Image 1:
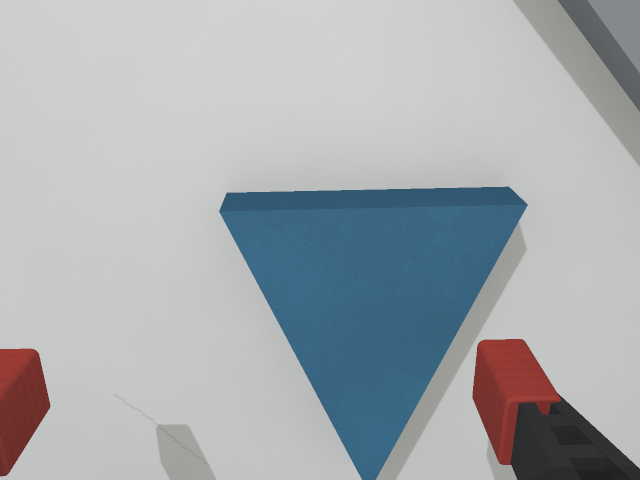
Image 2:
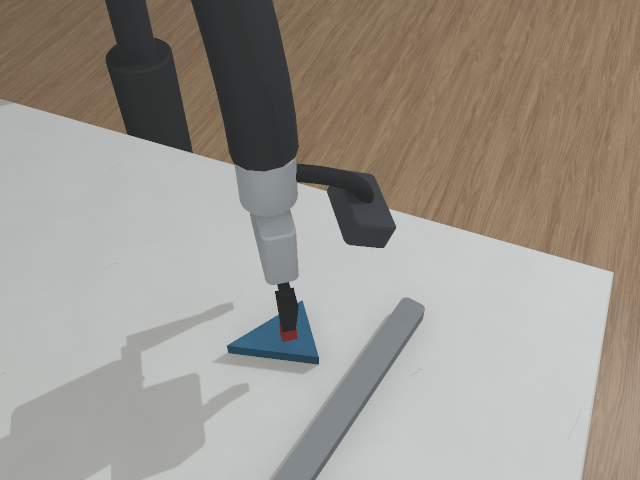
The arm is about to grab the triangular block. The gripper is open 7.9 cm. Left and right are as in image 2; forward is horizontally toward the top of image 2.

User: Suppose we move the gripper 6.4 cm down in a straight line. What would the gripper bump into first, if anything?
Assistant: The triangular block
